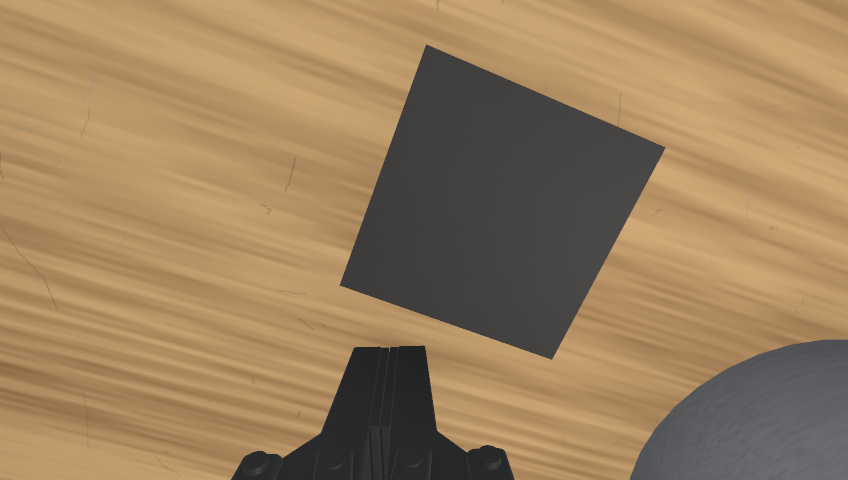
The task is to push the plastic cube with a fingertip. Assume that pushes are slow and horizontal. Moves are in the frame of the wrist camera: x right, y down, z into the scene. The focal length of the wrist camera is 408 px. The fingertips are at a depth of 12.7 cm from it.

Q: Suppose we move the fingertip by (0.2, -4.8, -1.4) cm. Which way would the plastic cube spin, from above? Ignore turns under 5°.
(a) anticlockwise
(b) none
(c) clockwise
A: c

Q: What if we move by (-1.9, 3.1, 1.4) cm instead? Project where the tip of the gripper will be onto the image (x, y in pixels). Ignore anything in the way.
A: (340, 453)

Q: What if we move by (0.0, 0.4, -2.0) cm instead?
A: (384, 422)

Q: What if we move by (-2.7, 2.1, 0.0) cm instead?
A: (304, 446)

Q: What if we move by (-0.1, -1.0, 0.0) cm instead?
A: (387, 346)
